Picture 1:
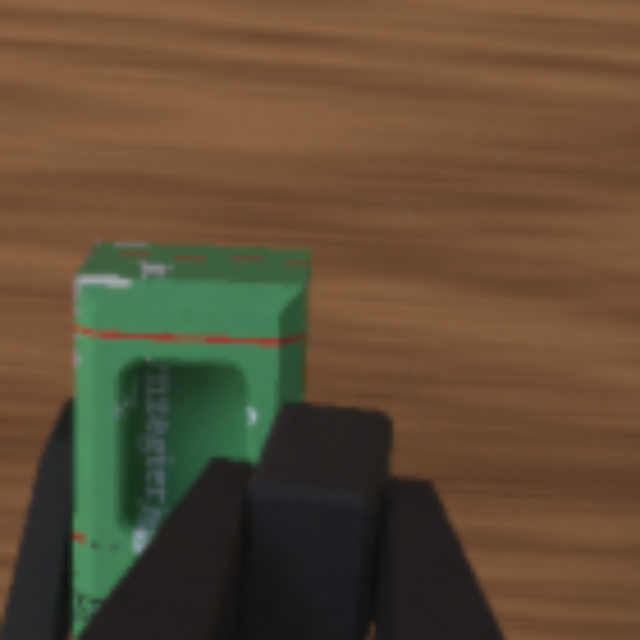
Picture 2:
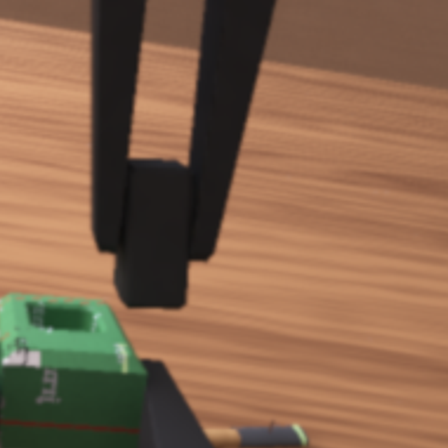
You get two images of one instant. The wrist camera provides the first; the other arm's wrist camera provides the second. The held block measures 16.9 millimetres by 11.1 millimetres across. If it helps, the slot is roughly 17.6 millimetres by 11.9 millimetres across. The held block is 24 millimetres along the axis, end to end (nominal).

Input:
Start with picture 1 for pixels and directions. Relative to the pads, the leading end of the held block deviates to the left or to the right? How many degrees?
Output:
4° right
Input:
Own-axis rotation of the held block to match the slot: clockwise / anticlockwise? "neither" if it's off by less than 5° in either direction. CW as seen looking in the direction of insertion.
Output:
neither
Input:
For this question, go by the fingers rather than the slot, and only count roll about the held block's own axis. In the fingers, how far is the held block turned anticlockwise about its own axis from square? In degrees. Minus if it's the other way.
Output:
2
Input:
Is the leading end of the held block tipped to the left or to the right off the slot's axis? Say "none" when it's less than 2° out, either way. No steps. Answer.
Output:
Right
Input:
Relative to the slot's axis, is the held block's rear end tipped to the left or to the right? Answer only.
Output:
Left
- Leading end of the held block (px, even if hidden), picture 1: (329, 487)
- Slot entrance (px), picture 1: (185, 452)
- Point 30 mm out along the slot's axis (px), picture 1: (147, 573)
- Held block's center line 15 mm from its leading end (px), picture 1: (313, 546)
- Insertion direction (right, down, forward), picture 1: [0.07, -0.26, 0.96]
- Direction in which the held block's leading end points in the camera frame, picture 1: [0.13, -0.26, 0.96]
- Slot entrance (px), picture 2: (64, 316)
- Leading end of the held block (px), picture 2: (148, 298)
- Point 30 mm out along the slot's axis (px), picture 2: (80, 145)
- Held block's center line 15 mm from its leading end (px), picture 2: (152, 213)
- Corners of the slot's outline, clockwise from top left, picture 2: (28, 301), (92, 306), (104, 332), (33, 327)
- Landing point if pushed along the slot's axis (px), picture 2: (145, 323)
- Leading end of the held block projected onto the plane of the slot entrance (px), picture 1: (331, 470)
